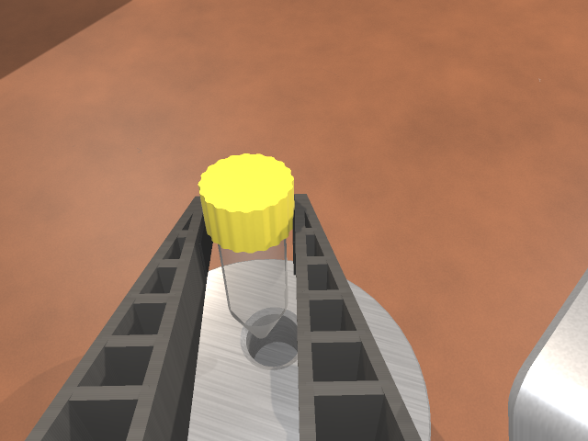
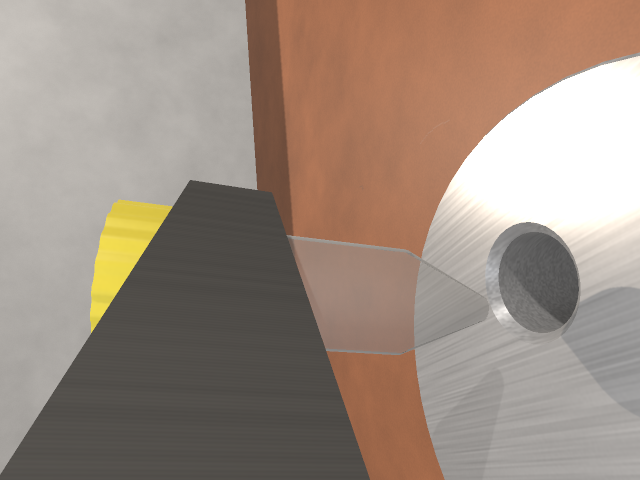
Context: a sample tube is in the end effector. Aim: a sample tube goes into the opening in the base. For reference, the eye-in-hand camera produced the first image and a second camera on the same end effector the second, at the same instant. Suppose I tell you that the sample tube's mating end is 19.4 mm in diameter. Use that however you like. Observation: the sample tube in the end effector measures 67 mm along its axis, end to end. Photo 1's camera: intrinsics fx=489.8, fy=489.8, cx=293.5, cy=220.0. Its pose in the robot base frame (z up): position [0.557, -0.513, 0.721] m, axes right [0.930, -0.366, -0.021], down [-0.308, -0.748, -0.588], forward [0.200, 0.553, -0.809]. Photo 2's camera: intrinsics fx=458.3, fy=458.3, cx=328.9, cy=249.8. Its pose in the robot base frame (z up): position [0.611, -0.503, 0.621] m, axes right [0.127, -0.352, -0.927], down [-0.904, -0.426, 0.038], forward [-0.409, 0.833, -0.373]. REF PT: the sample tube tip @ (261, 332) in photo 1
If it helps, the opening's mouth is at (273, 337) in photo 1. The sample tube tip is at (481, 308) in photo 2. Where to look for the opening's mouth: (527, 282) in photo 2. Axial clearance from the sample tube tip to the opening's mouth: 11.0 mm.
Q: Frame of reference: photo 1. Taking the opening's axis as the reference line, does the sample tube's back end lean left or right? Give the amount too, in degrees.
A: right, 2°
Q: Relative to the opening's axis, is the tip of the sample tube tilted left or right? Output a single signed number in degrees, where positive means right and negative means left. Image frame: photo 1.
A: -2
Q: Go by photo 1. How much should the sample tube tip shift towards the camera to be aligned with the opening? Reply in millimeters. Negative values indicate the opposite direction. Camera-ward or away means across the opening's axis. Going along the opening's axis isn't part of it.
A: -2.0
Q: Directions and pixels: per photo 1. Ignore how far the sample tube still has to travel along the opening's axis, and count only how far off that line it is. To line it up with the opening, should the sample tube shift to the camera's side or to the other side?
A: the other side
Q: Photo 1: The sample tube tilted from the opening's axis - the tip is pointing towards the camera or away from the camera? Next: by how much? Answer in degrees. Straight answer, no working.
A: towards, 11°
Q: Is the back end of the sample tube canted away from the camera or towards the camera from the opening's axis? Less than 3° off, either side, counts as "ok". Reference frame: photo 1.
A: away
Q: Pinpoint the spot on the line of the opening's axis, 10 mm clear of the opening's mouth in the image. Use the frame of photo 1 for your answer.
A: (271, 326)
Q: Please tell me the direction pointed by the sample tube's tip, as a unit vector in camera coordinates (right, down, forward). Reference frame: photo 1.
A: [0.01, 0.73, 0.68]
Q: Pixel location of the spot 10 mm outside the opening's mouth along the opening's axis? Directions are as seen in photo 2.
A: (487, 286)
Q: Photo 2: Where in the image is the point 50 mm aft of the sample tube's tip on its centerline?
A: (218, 285)
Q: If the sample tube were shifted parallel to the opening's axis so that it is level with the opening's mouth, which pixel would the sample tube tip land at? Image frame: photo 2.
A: (524, 304)
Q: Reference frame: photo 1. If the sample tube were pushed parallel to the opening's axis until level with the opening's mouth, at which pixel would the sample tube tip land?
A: (263, 344)
